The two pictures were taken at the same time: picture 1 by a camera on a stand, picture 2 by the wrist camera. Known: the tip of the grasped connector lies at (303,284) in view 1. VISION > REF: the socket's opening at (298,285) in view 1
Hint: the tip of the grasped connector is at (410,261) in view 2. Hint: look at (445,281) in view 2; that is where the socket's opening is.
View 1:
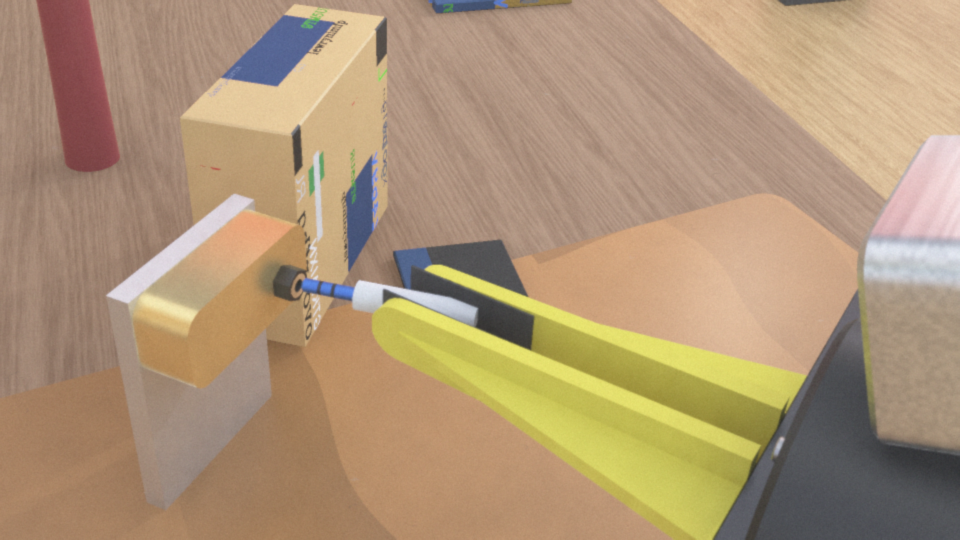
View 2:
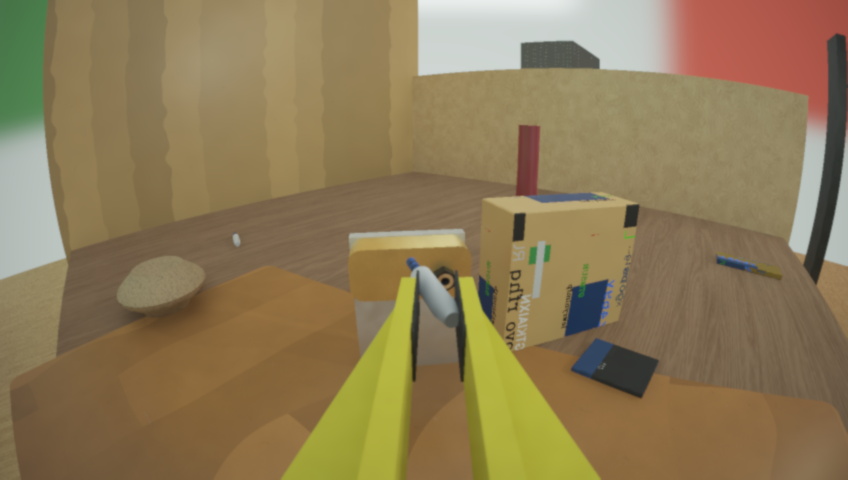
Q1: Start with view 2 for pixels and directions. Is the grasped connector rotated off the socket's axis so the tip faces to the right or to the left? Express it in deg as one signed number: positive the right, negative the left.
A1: -10.0
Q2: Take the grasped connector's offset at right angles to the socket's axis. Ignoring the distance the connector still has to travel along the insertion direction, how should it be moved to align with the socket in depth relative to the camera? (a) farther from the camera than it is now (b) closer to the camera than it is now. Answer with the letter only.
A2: a
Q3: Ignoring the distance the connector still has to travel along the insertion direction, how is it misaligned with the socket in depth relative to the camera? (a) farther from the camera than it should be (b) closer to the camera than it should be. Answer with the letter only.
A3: b
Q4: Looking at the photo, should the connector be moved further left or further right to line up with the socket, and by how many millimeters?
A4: Further right, 10.6 mm
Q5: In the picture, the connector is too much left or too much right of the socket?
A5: Too much left
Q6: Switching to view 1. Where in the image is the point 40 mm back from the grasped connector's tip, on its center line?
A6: (460,315)
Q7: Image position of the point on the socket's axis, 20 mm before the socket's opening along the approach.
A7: (364,307)
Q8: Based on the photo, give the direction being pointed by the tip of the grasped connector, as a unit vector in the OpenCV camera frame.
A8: [-0.97, -0.18, 0.17]
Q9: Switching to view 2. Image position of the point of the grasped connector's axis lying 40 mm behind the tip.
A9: (448,313)
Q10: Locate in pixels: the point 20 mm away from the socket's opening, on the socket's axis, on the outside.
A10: (454,304)
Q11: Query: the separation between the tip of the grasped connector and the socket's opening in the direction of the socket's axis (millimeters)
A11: 11.6 mm
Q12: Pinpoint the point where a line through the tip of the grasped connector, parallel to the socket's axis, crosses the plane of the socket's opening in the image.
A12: (408,250)
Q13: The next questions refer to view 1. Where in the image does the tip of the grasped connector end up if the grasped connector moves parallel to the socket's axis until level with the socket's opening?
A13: (263,271)
